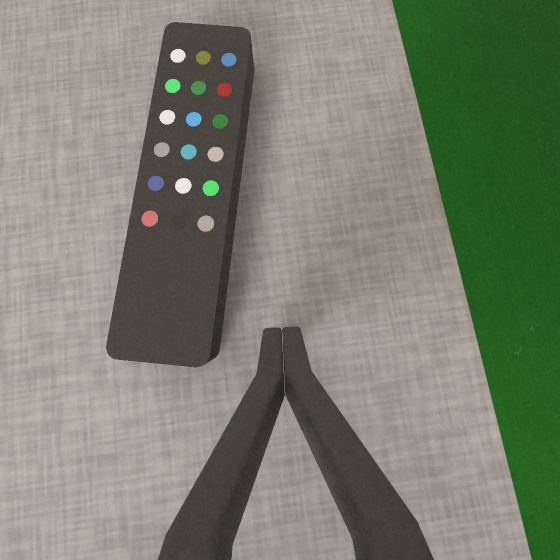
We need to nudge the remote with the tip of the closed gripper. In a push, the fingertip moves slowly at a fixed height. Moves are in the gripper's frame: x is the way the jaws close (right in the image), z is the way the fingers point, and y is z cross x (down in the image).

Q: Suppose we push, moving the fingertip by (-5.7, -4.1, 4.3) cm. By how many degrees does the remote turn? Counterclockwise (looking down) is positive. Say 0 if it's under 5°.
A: -30

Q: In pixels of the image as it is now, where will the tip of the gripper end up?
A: (148, 212)
